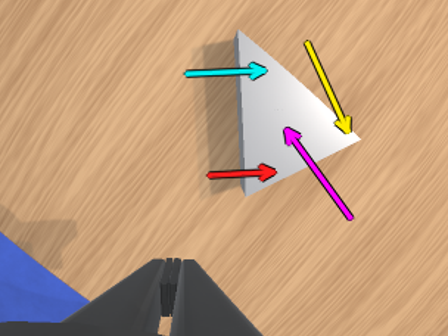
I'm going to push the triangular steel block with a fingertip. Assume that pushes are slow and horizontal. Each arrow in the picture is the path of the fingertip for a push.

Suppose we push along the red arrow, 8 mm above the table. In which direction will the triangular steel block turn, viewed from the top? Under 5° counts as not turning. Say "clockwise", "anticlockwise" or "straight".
anticlockwise
